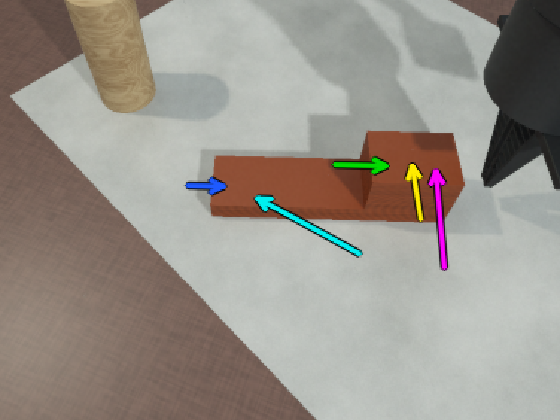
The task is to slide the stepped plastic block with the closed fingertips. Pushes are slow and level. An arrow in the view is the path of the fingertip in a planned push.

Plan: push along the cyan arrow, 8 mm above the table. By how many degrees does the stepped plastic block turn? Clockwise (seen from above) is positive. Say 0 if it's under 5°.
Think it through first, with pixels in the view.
The push goes from [359, 253] to [257, 198].
In the view, it goes mostly left.
The center of mass is at [359, 181]. Projected to the push's height, it's at [357, 189].
The push's line passes below the center of mass.
Pushing left, below the center of mass, turns it clockwise.
Answer: 10
